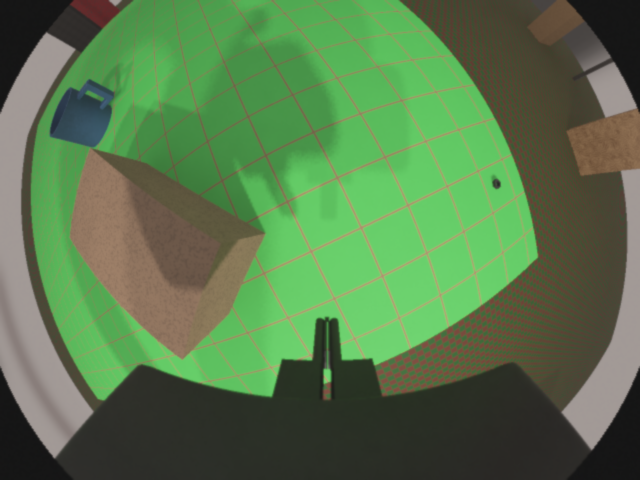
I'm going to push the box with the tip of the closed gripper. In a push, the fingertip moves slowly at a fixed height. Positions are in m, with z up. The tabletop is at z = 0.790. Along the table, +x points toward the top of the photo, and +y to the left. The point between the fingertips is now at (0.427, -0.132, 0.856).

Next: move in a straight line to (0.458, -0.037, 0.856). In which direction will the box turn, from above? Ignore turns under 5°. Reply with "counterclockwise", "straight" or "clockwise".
straight
